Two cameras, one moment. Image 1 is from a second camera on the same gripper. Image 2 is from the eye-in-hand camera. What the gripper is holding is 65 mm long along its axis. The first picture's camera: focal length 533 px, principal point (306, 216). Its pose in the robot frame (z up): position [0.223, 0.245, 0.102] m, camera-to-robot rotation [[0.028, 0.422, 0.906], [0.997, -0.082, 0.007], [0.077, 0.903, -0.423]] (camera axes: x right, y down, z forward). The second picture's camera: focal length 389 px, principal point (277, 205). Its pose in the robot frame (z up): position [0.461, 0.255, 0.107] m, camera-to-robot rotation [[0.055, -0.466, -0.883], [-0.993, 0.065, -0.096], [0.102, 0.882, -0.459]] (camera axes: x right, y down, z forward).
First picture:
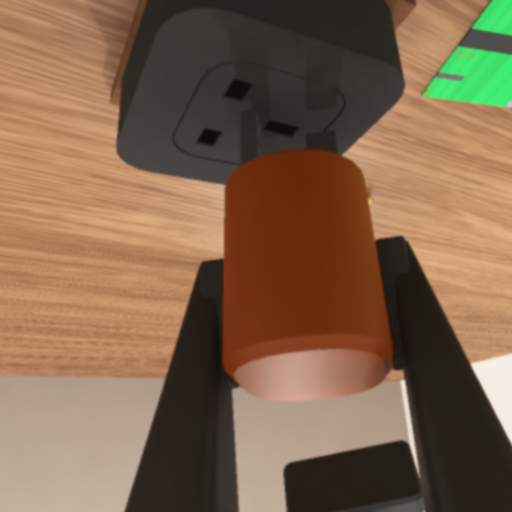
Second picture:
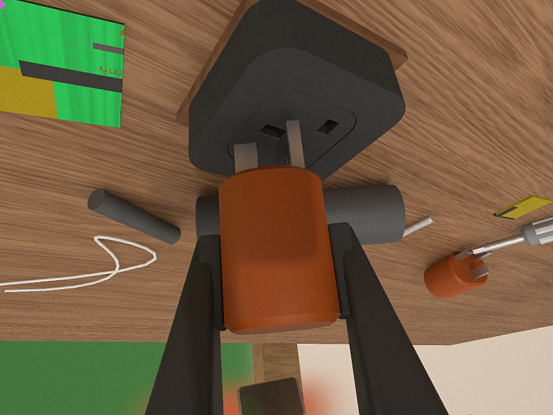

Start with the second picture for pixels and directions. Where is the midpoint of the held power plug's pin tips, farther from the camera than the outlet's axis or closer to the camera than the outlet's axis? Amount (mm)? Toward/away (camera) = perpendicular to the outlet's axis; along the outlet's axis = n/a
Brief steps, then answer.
The second picture: tip at (265, 143), outlet at (290, 137)
The first picture: tip at (293, 139), outlet at (256, 123)
Let g be the gap along the axis, d the offset away from the second picture's camera, and s the offset to the right in the second picture
s ≈ -9.2 mm
In the second picture it looks 0.6 mm out along the axis: 0.8 g + 0.6 d + 0.02 s = 0.6
In the first picture it looks 4.5 mm out along the axis: 0.82 g - 0.56 d + 0.13 s = 4.5
Solving: g = 4.1 mm, d = -4.2 mm
Final answer: 4.2 mm closer
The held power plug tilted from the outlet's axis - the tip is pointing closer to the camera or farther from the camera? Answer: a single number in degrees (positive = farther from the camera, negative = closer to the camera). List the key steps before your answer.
If it were straight, the held power plug would be seen about 53° from end-on
It's seen about 60° from end-on
Its rear end leans 60 - 53 = 7° farther from the camera, so its tip points closer to the camera
Final answer: -7
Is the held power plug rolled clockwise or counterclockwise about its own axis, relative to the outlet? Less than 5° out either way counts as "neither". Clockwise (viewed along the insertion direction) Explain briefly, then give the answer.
Across its tip, its midline runs from (234, 146) to (297, 140)
Matched to the outlet, that would run from (237, 136) to (291, 149)
So it's rolled about 35° counterclockwise
Final answer: Counterclockwise
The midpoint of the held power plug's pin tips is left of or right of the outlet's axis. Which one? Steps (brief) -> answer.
Tip at (265, 143), outlet at (290, 137)
Gap along the axis ≈ 4.1 mm
Pushed straight in, it lands at (264, 134)
Its miss has a component of 24.6 px left
Scale that way ≈ 2.68 px/mm
Offset = 24.6 / 2.68 = 9.2 mm
Final answer: Left
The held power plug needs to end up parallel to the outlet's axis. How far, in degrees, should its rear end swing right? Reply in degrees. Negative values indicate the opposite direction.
+1
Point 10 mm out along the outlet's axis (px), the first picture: (257, 155)
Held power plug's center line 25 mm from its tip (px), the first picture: (299, 217)
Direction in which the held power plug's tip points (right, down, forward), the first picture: [-0.08, -0.85, 0.53]
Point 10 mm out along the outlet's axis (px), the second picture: (293, 159)
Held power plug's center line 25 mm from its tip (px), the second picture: (271, 207)
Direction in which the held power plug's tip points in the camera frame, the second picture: [-0.09, -0.93, 0.35]
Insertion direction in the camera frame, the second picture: [-0.10, -0.88, 0.46]
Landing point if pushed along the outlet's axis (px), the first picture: (292, 126)
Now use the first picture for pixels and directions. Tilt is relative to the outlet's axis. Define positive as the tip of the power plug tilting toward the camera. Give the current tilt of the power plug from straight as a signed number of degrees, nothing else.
-7
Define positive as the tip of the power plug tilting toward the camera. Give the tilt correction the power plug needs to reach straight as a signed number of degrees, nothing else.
7
